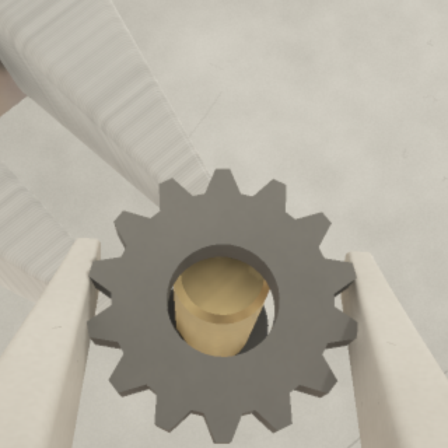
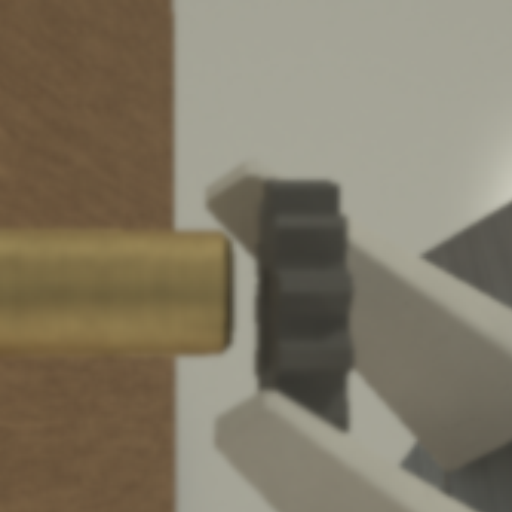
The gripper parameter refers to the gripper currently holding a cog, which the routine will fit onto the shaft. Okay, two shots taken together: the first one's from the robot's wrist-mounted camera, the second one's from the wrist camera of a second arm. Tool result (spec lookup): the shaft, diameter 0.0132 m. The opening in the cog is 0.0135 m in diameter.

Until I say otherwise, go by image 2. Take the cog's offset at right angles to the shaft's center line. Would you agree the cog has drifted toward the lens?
No
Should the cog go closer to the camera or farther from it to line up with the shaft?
Closer
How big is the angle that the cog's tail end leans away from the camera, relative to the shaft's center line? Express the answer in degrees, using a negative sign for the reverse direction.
0.0
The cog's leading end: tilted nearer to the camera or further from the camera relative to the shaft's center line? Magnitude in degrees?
0.0 deg
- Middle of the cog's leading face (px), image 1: [221, 309]
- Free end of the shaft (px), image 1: [222, 273]
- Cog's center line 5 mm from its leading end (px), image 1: [222, 302]
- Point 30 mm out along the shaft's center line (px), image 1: [233, 214]
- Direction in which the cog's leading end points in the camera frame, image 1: [-0.02, 0.31, 0.95]
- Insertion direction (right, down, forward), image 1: [-0.02, 0.31, 0.95]
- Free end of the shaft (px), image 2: [231, 293]
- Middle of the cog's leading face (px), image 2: [265, 329]
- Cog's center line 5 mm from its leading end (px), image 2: [311, 329]
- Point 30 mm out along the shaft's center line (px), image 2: [510, 293]
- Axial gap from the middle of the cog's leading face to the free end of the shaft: 3.9 mm
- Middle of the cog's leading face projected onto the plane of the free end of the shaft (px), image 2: [229, 329]
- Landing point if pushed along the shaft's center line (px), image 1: [220, 314]
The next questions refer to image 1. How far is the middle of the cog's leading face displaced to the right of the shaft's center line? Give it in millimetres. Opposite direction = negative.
-0.4
